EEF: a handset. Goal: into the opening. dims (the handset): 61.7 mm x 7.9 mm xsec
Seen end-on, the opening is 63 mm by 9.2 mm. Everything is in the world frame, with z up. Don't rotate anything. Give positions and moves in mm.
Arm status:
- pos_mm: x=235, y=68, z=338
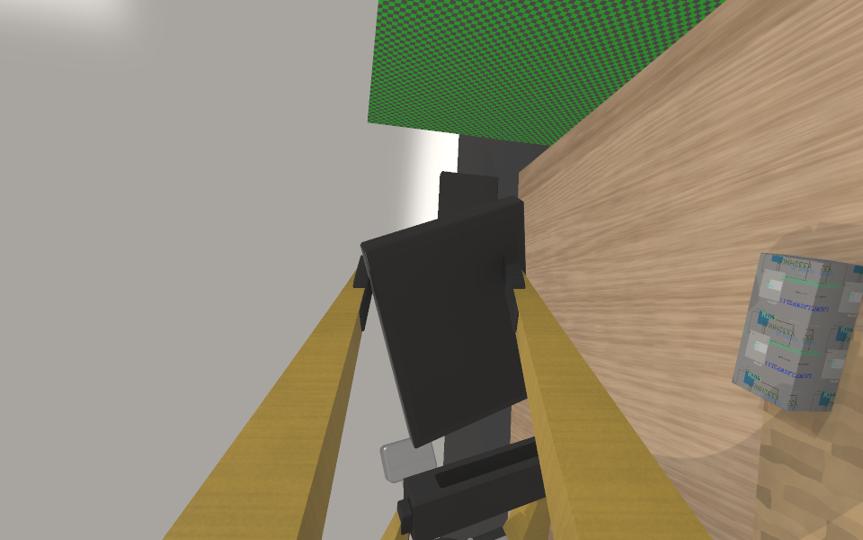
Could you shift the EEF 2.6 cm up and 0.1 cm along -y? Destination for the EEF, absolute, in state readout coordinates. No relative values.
x=235, y=67, z=364
